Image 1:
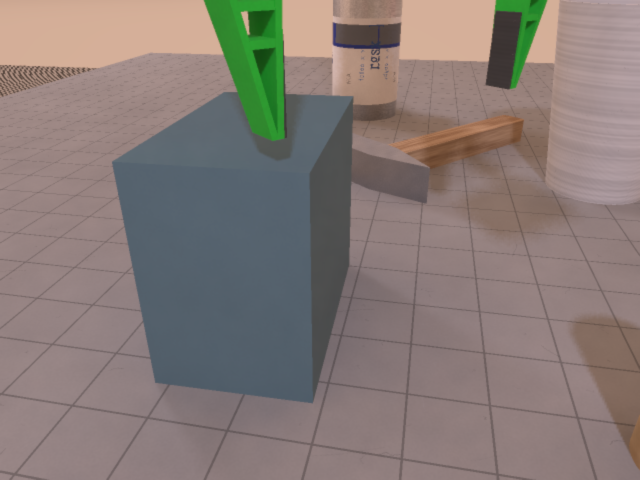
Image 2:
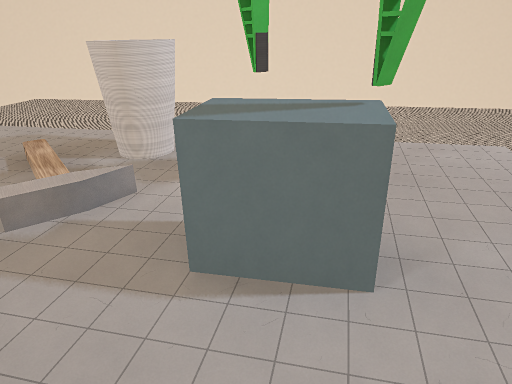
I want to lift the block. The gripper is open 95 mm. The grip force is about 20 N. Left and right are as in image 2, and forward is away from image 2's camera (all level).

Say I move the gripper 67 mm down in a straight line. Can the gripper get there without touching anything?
No
